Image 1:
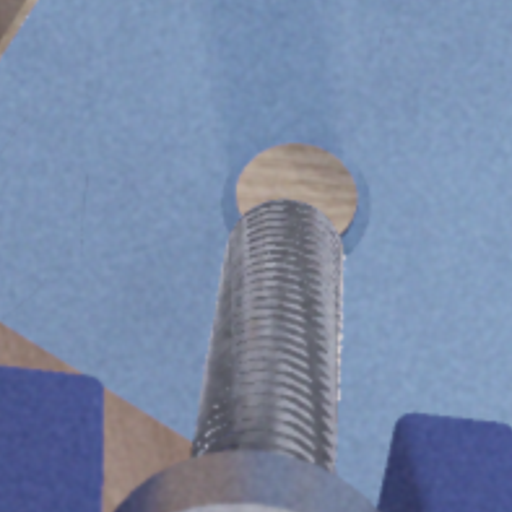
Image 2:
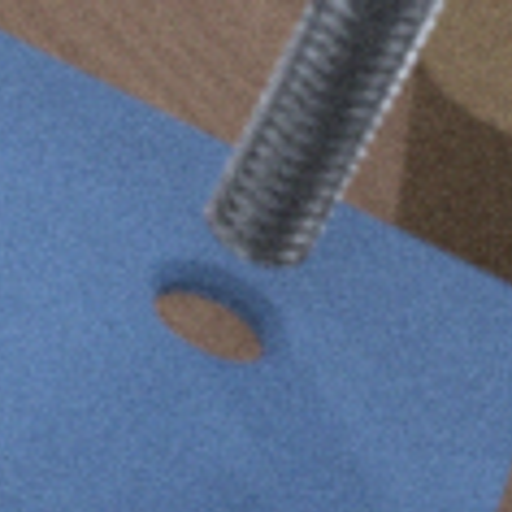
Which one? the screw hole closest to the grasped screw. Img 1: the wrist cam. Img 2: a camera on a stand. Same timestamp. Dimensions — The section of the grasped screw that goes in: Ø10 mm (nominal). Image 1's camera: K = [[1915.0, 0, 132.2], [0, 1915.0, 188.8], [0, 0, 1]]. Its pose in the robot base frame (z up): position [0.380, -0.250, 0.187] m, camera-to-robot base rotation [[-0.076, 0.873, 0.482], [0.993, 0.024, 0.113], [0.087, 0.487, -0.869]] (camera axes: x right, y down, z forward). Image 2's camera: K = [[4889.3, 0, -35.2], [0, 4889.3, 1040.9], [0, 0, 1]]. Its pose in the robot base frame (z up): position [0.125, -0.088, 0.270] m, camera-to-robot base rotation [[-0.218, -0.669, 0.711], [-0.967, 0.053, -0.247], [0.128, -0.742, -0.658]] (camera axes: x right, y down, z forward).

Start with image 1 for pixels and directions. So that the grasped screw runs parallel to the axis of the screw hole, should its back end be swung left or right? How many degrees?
0 degrees
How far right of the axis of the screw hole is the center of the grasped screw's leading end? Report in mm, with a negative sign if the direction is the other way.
-0.5
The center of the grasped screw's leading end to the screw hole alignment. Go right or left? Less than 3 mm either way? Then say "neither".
neither
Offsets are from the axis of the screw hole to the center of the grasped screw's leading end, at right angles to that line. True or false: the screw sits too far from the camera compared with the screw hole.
True
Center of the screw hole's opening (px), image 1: x=295, y=205
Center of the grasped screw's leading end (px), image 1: x=284, y=250
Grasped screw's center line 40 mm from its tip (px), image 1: x=260, y=490
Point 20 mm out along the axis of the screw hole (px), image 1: x=284, y=301
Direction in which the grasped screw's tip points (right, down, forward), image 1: [0.11, -0.36, 0.93]
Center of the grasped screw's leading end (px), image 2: x=255, y=234
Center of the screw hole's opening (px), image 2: x=217, y=311
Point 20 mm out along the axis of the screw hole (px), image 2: x=311, y=129
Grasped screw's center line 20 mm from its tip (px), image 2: x=351, y=50
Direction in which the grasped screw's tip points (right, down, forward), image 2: [-0.35, 0.65, 0.68]
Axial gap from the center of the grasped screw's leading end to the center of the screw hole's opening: 7.8 mm
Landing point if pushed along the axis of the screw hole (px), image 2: x=219, y=304
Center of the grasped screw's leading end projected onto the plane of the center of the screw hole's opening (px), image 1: x=289, y=215
